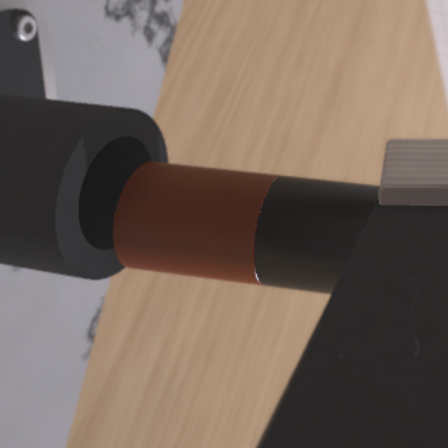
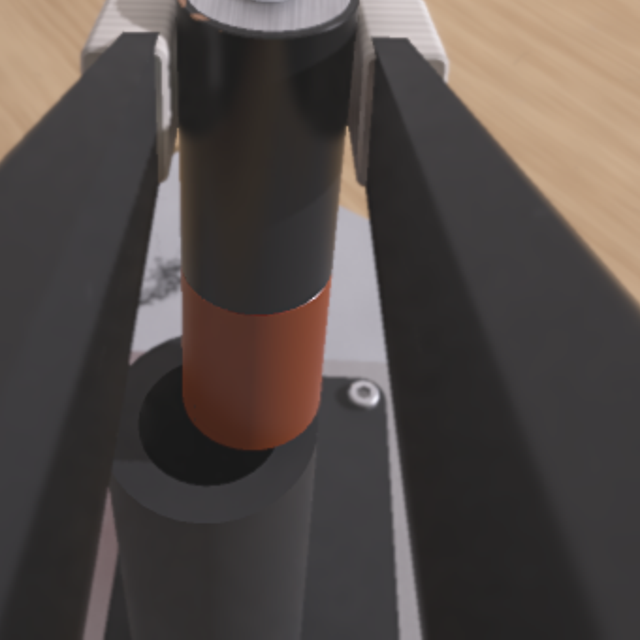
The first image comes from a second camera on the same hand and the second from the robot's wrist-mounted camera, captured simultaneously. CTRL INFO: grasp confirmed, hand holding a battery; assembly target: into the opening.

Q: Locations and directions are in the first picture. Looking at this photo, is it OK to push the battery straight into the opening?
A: Not yet. Swing the battery's rear end 4 deg to the near side, pivoting on its tip. Shift the battery 3.4 mm toward the top of the picture and 6.0 mm to the near side. Then slide it straight in.
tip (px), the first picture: [142, 214]
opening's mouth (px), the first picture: [118, 192]
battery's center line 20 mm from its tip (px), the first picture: [236, 225]
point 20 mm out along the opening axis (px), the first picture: [210, 205]
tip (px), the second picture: [251, 392]
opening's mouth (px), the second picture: [210, 418]
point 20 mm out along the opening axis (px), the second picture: [208, 335]
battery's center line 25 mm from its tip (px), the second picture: [256, 274]
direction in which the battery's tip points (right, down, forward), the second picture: [-0.04, 0.84, 0.55]
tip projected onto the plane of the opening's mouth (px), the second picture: [251, 401]
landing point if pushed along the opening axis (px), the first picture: [132, 212]
